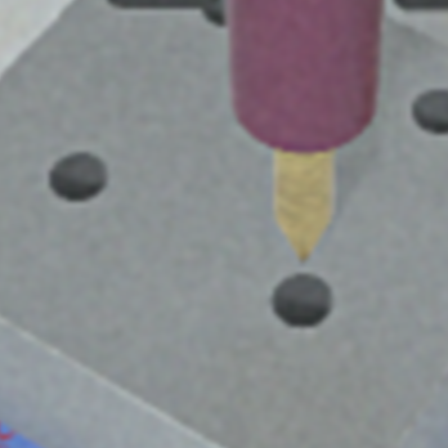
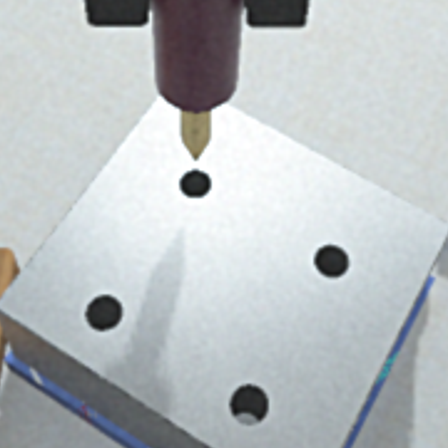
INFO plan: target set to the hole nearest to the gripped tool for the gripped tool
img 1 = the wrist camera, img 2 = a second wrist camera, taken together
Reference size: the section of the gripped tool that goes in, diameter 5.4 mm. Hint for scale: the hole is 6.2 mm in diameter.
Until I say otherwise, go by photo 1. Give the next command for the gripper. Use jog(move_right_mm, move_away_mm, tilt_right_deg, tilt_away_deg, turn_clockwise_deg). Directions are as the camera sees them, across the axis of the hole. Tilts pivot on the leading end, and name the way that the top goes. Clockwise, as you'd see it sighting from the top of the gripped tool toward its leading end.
jog(0.0, 0.3, 0, 0, 0)
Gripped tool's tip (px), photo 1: [303, 258]
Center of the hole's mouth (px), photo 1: [302, 300]
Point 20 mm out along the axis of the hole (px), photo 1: [303, 185]
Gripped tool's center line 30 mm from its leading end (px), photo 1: [305, 62]
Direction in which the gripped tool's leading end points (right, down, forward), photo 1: [-0.05, 0.67, 0.74]
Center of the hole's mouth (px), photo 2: [195, 183]
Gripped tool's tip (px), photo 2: [195, 160]
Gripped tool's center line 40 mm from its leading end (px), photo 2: [197, 22]
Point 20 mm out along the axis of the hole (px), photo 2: [196, 126]
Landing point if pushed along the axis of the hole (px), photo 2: [195, 182]
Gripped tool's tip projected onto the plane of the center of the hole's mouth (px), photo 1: [302, 302]
